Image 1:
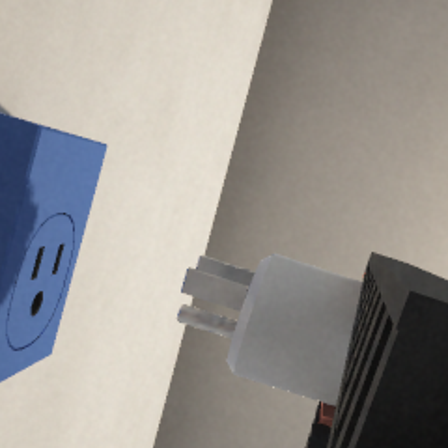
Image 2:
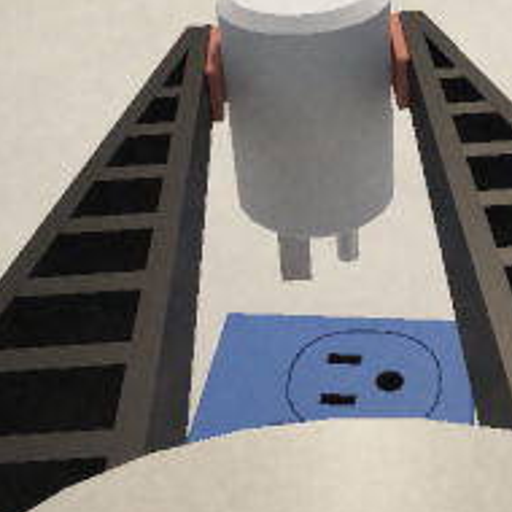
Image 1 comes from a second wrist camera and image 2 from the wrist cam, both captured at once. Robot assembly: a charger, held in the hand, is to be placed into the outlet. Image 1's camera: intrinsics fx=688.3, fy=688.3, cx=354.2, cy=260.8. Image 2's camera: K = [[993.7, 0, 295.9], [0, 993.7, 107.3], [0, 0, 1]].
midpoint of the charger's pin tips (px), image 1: (185, 291)
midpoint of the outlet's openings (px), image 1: (43, 280)
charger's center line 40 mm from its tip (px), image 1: (336, 339)
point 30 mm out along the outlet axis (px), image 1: (161, 314)
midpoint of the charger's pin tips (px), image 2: (320, 258)
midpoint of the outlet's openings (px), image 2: (363, 379)
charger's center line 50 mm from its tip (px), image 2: (306, 48)
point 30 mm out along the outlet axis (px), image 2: (354, 276)
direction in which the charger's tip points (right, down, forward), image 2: [0.07, 0.86, 0.50]
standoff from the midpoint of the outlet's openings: 34.0 mm
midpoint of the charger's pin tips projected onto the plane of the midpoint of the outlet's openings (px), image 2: (333, 376)
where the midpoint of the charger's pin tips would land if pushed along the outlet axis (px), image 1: (51, 253)
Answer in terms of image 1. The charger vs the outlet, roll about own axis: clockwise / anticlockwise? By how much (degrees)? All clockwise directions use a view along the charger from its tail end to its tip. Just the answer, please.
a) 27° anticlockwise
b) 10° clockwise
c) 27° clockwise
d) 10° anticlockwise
d
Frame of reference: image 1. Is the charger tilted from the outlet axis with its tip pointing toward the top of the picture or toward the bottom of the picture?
up
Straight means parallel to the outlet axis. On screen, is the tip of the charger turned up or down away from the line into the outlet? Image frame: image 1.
up
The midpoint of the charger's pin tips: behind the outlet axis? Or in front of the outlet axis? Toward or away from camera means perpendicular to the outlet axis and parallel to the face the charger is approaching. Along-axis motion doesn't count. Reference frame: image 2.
behind
